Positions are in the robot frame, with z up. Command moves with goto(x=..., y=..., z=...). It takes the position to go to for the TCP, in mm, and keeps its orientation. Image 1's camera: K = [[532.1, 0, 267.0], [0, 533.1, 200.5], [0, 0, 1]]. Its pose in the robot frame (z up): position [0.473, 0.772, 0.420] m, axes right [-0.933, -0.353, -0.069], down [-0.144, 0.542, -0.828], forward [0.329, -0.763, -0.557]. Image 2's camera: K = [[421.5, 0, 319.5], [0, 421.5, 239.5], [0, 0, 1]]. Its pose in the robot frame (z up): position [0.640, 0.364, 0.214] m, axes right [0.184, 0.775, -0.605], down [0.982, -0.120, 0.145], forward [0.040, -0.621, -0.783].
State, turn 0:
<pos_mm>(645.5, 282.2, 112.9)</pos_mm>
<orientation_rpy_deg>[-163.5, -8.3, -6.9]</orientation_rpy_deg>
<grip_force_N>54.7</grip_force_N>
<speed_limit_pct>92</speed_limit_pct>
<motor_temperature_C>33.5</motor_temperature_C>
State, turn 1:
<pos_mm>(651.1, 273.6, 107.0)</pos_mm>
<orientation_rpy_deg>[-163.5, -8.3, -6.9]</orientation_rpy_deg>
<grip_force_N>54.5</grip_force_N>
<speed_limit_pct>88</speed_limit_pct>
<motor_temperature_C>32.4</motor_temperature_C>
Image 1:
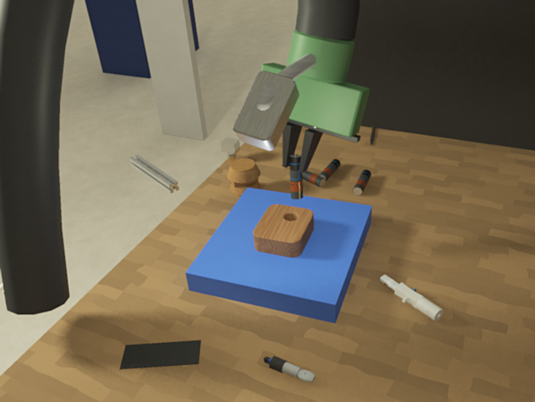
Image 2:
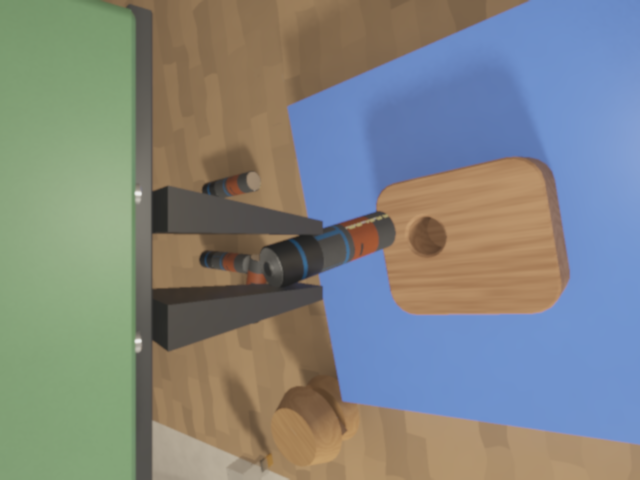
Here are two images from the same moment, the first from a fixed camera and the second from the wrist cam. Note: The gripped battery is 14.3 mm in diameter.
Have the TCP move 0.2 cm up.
goto(x=651.1, y=273.6, z=109.0)
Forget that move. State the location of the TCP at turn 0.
(645.5, 282.2, 112.9)
